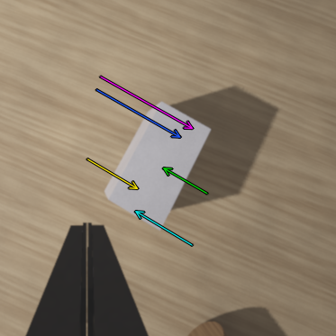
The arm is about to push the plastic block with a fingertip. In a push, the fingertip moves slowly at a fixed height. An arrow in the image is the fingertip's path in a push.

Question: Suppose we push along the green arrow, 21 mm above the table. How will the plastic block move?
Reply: It slides along with almost no turn.
